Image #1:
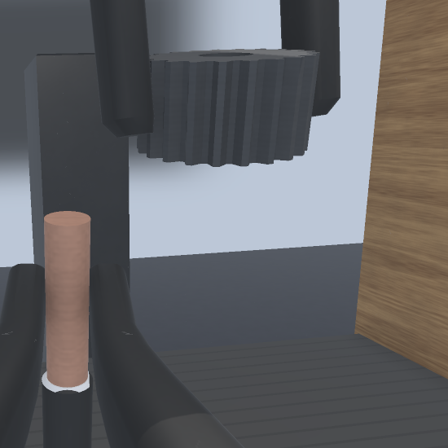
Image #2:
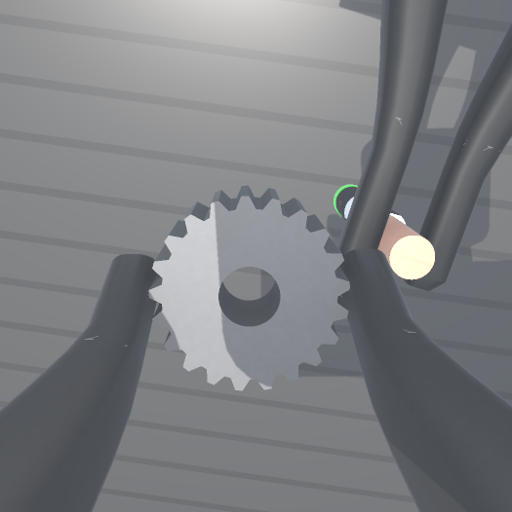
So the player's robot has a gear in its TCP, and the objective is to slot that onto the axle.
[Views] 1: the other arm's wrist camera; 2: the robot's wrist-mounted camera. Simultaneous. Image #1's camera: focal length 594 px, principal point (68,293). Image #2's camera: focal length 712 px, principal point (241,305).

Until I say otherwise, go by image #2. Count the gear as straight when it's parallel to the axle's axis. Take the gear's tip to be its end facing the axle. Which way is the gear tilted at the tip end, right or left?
Left
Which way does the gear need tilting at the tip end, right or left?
Right
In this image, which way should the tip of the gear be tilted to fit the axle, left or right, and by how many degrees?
Right, 2 degrees
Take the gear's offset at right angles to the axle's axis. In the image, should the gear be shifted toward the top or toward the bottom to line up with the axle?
Toward the top
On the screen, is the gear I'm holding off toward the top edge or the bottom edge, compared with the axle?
bottom
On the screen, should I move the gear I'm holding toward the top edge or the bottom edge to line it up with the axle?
top
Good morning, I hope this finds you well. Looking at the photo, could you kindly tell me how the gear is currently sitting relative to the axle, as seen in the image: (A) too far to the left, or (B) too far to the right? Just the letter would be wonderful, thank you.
A
